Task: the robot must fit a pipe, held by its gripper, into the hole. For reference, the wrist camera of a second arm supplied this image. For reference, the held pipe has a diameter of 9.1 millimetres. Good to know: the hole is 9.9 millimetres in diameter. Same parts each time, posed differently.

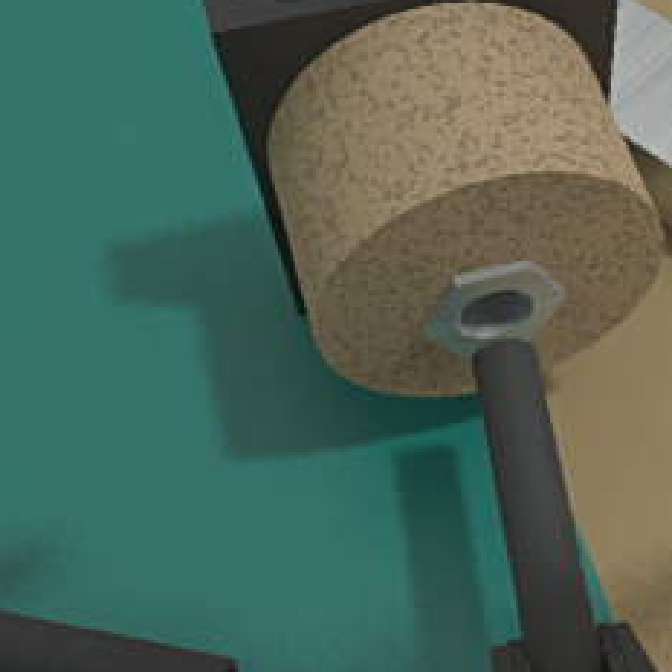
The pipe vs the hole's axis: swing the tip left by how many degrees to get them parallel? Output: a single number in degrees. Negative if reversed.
7
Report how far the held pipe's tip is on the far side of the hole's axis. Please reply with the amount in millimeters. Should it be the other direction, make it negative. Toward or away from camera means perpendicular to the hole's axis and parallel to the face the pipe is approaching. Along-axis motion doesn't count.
4.8

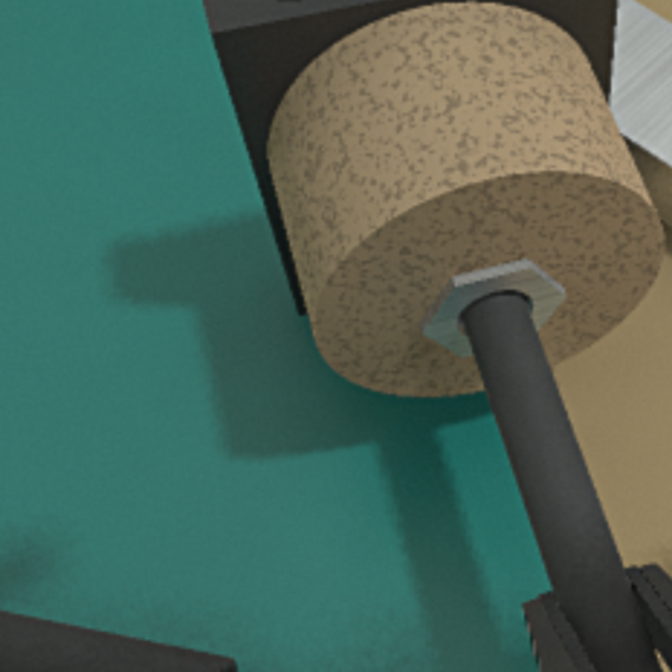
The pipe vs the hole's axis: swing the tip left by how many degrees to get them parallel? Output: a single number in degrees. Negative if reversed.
0
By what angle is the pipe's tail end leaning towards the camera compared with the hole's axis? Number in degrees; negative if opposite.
0
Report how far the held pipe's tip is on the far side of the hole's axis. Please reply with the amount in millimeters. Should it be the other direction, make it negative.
0.0

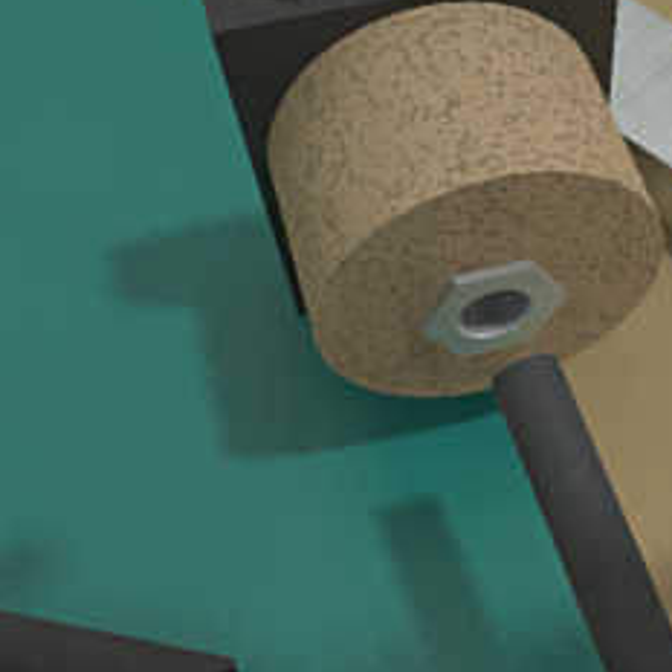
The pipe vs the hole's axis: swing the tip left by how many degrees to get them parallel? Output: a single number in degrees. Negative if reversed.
-3
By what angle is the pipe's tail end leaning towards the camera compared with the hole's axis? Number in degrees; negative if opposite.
-5
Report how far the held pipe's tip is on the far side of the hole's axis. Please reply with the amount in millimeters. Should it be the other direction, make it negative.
-6.6

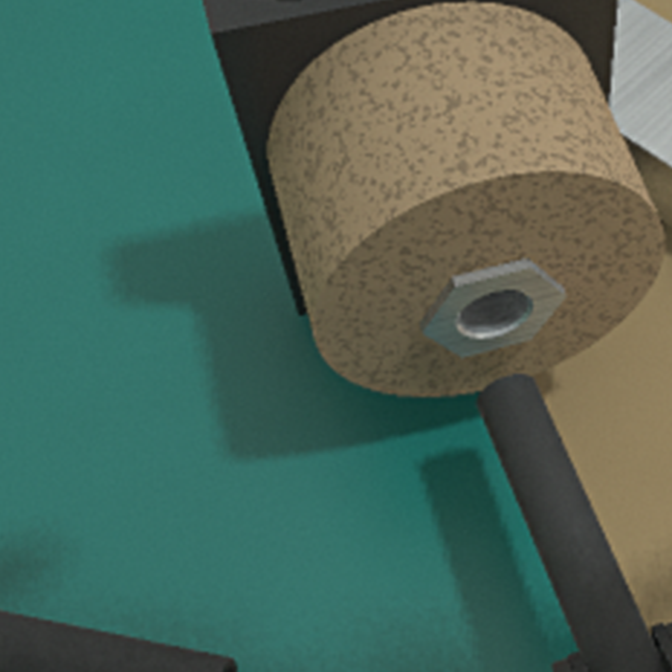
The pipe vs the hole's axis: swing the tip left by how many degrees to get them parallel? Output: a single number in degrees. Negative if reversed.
-4
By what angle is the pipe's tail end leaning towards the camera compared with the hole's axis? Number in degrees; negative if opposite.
4
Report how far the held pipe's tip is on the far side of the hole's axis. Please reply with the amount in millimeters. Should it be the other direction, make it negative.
12.6

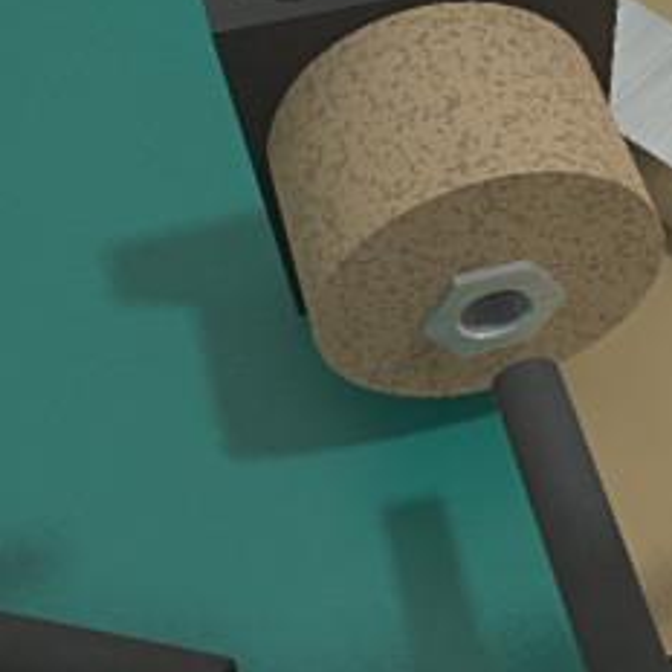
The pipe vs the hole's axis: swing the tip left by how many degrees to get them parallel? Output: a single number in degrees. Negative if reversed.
0
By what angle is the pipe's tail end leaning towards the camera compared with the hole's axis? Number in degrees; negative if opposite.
2
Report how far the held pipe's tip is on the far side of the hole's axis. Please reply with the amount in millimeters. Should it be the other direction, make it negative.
-4.8

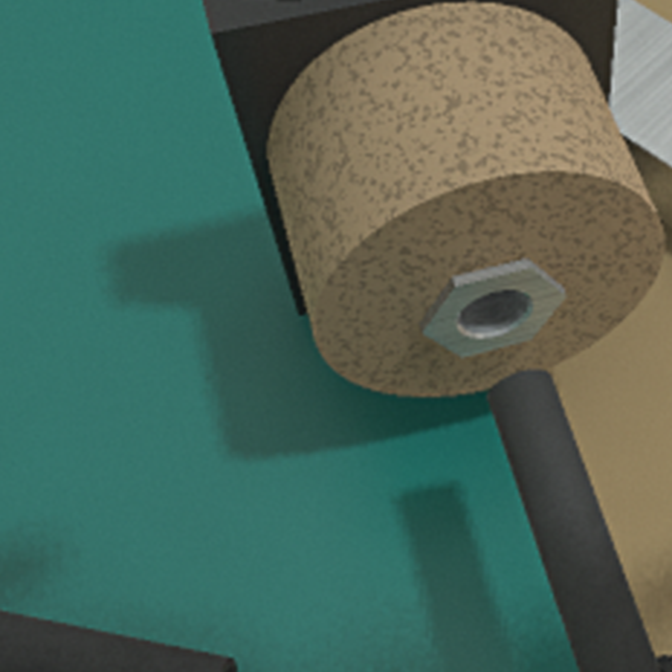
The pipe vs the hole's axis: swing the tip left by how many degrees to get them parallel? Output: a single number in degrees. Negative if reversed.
0
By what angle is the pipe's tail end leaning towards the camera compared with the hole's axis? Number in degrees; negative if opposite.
0
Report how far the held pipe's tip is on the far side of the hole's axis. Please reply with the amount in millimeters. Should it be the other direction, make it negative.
1.5

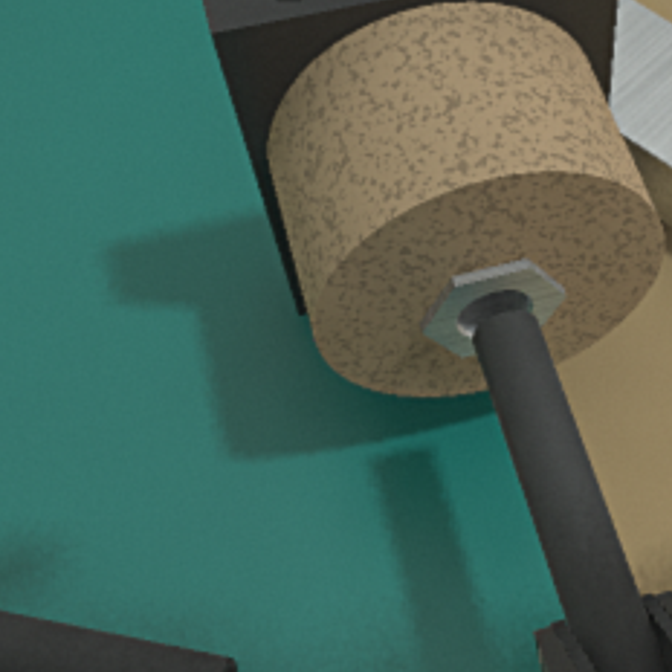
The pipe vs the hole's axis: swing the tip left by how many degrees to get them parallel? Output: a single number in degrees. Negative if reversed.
0
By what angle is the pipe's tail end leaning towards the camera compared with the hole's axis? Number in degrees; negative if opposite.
0
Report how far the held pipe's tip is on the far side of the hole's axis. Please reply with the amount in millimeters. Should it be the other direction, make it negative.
-3.3
